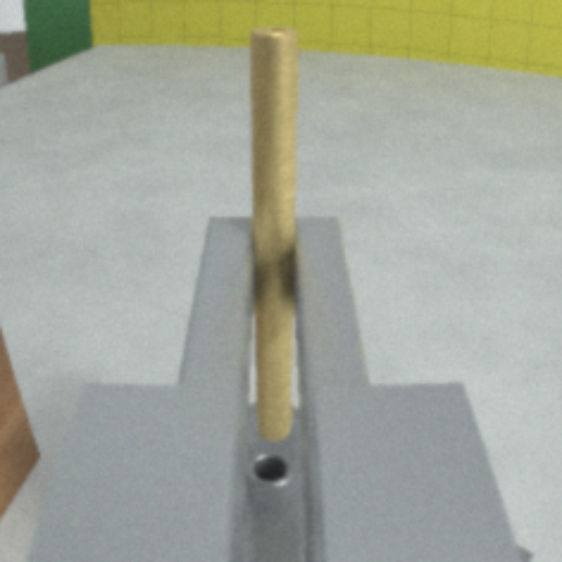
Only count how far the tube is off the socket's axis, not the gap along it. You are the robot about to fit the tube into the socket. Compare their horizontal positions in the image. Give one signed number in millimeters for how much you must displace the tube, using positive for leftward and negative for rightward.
+1 mm
